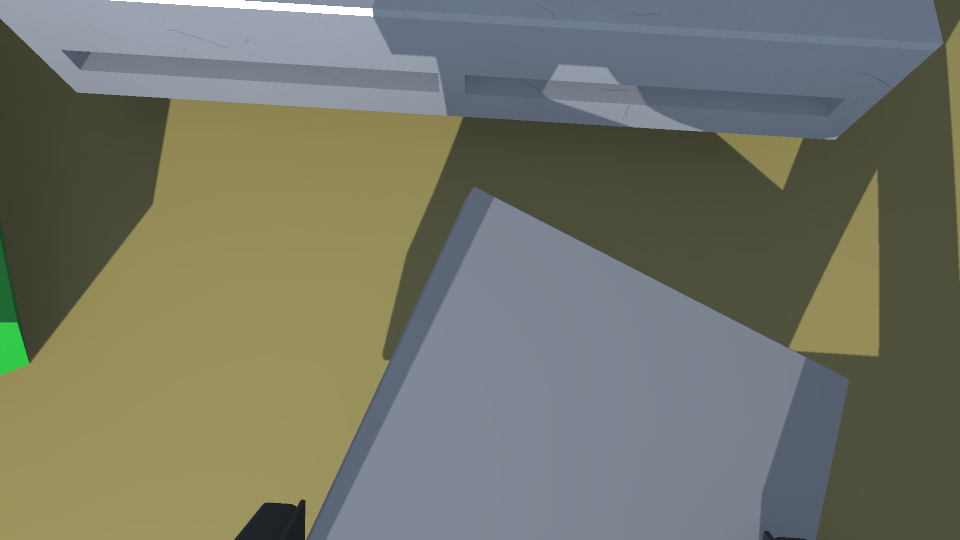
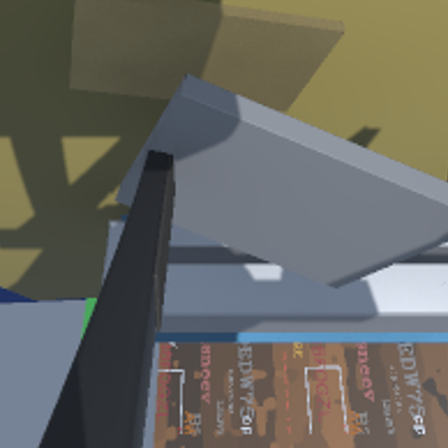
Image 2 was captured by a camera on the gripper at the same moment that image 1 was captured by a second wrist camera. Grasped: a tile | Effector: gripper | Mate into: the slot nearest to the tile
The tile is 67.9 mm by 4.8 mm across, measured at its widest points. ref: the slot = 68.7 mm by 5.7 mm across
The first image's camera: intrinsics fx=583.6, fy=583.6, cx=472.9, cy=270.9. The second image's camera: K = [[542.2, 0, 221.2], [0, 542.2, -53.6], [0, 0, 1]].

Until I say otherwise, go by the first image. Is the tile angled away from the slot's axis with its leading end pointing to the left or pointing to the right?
Right
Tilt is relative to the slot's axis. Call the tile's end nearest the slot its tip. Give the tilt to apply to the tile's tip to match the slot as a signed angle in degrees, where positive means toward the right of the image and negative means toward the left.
-18°
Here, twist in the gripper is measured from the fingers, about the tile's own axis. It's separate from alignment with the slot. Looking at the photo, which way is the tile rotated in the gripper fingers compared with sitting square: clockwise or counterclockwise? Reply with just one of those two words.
clockwise
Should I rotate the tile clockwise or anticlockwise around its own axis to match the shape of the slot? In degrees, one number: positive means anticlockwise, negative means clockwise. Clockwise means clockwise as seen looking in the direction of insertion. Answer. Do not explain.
15
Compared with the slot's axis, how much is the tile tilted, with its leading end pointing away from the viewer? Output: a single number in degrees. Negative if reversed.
6
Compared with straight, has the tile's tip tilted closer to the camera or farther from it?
Farther from the camera.
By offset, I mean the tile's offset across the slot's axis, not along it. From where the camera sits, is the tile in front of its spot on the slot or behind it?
in front
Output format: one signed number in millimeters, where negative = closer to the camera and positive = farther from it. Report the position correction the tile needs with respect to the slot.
4.0
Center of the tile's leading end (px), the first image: [662, 289]
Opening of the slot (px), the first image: [650, 96]
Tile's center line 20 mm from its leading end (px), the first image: [622, 409]
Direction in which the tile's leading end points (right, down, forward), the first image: [0.39, -0.87, 0.30]
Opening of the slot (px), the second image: [225, 255]
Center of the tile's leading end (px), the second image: [228, 236]
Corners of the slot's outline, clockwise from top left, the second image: [125, 246], [325, 246], [327, 264], [123, 264]
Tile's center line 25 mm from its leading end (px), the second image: [262, 210]
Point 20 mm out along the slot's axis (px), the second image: [226, 239]
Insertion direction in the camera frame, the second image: [0.00, 0.67, 0.74]
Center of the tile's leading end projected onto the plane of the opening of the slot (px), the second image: [227, 268]
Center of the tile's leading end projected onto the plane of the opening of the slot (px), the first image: [653, 82]
